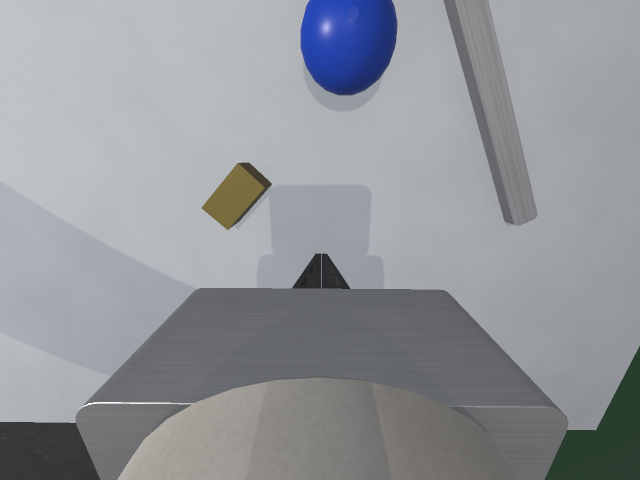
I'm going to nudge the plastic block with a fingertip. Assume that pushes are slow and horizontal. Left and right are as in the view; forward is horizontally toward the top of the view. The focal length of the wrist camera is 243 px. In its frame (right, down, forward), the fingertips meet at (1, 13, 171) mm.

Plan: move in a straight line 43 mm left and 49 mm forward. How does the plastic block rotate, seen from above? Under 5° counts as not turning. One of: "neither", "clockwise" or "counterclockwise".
counterclockwise

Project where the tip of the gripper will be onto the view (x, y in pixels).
(254, 187)

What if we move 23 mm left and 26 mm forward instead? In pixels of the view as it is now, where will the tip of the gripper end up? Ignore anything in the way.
(286, 222)

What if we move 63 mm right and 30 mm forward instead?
(416, 216)

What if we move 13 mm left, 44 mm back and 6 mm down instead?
(304, 308)

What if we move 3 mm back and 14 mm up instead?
(321, 271)

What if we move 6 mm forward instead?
(321, 251)

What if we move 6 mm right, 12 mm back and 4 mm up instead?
(329, 276)
